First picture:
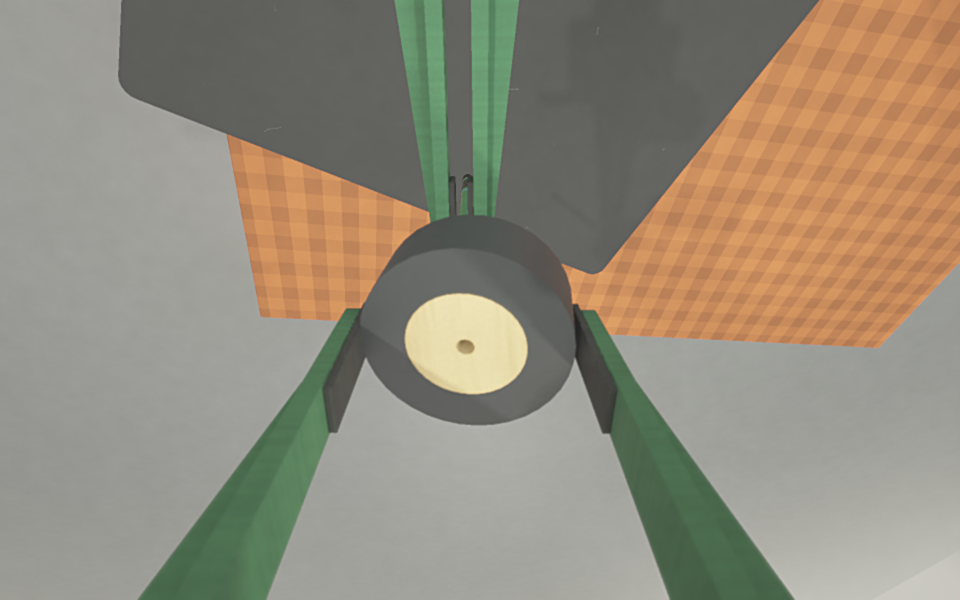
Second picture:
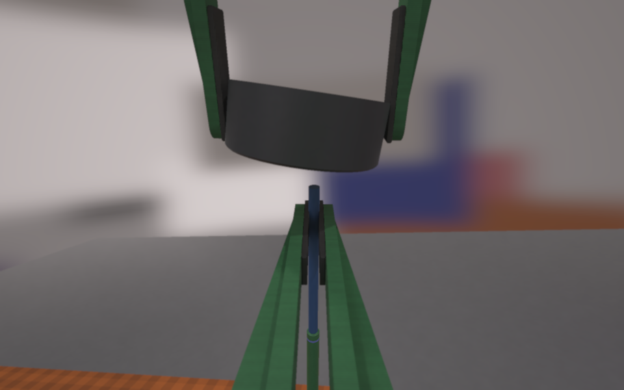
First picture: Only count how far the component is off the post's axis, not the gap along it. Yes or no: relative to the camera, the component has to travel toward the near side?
No
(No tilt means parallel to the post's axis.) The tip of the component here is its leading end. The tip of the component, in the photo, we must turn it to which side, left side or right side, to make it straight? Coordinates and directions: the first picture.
left
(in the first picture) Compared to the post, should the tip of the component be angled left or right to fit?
Left.
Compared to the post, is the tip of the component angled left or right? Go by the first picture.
Right.
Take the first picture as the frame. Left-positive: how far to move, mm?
4 mm
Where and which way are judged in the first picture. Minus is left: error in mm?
4 mm
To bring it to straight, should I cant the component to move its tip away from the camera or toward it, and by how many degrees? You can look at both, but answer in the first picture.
Tip away from the camera, 6.8°
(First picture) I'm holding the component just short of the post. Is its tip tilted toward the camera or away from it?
Toward the camera.
